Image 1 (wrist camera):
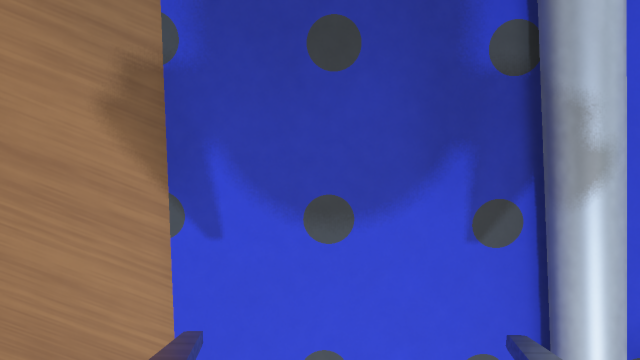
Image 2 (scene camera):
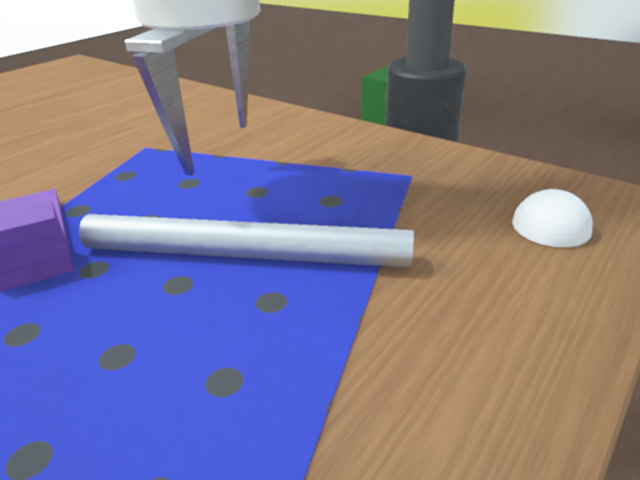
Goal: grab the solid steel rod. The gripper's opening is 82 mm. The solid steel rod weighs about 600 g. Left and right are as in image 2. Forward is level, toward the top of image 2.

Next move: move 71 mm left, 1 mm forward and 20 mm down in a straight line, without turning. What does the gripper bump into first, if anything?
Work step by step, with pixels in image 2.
Path of the gripper's tip: (219, 148) to (127, 175)
Height above the table: 36 mm to 17 mm
Nothing is in the way.
Answer: Nothing
